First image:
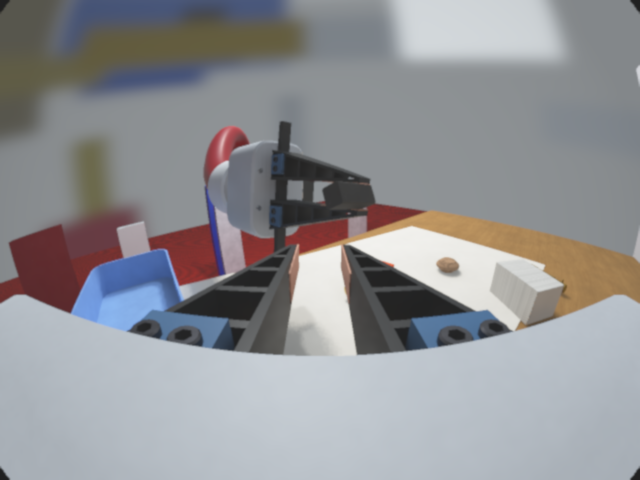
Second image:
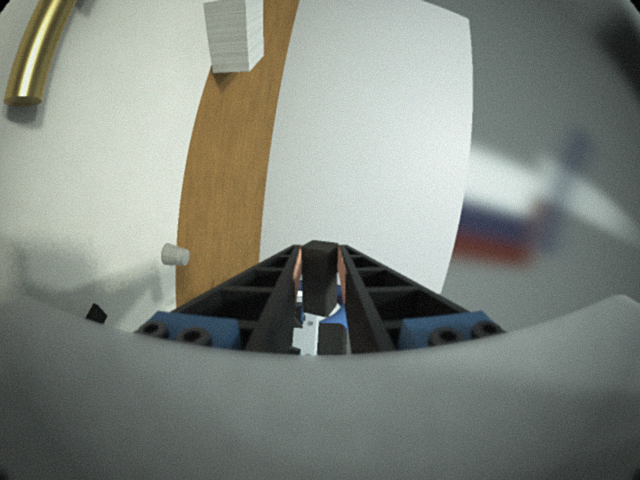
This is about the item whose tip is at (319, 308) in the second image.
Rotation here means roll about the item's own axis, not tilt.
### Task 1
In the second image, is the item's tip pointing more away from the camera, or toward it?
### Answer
away
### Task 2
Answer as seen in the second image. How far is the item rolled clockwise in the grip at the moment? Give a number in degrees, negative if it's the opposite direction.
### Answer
24
